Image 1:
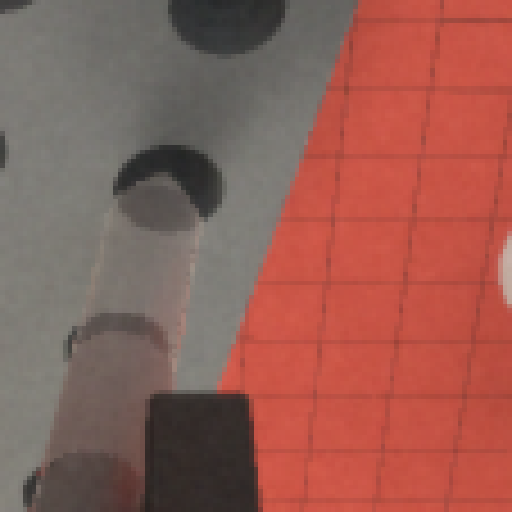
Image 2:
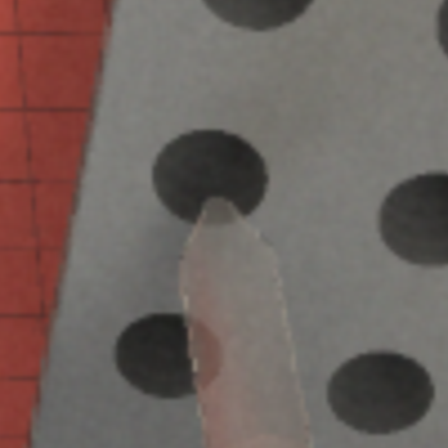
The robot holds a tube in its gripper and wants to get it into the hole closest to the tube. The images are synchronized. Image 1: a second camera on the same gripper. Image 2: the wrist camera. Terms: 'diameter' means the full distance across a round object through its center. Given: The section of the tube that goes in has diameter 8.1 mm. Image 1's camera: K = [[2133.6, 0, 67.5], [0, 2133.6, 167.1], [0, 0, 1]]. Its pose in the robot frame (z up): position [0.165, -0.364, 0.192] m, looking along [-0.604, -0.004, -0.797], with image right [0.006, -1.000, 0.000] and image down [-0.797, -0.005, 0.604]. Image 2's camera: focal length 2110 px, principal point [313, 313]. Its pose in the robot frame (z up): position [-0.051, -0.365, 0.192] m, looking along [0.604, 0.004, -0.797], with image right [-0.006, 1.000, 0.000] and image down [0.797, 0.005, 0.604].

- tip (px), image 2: [216, 205]
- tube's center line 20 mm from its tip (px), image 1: [136, 304]
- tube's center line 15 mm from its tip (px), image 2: [238, 329]
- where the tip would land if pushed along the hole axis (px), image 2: [217, 196]
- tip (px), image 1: [163, 183]
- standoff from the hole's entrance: 1.4 mm
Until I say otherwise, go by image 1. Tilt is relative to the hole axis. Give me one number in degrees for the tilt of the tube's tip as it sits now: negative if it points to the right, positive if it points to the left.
-8°
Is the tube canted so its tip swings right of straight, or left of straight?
Right
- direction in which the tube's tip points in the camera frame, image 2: [-0.15, -0.70, 0.70]
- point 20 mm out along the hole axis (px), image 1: [178, 339]
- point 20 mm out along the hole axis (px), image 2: [200, 320]
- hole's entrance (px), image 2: [210, 178]
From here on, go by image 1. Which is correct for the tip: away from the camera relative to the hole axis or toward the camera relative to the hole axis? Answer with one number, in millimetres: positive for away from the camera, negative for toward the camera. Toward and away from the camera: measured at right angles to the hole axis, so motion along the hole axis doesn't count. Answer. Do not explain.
-1.8
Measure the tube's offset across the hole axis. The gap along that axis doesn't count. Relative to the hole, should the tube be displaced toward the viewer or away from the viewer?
Away from the viewer
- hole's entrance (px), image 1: [169, 189]
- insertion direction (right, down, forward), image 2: [0.00, -0.60, 0.80]
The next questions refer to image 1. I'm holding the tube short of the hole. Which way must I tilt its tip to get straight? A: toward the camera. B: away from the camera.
A
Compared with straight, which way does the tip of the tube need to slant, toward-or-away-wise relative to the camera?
Toward the camera
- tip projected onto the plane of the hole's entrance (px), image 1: [163, 173]
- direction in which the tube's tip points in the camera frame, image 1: [0.15, -0.48, 0.86]
